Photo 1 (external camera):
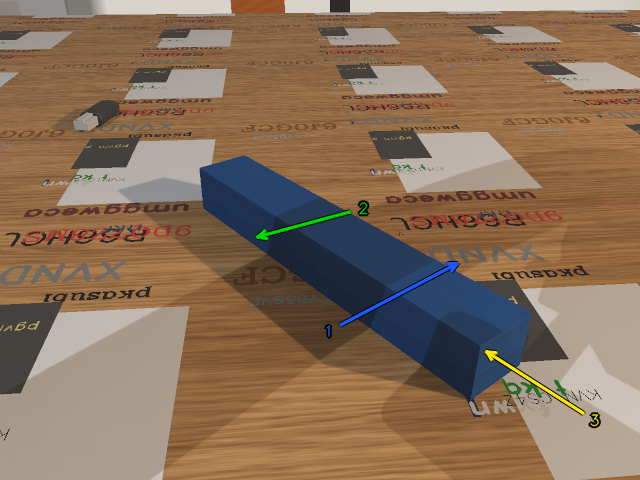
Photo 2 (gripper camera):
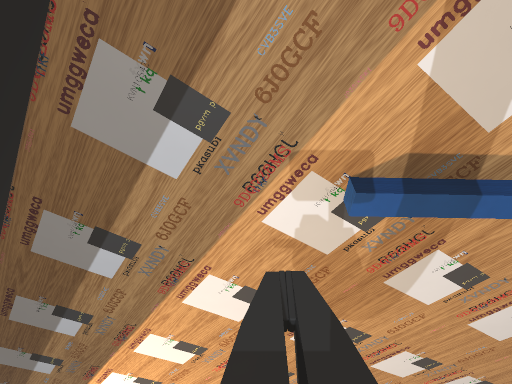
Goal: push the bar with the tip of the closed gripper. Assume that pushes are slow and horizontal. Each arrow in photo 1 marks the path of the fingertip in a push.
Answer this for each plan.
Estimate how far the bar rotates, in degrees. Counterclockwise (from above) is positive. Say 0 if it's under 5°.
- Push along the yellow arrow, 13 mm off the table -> 0
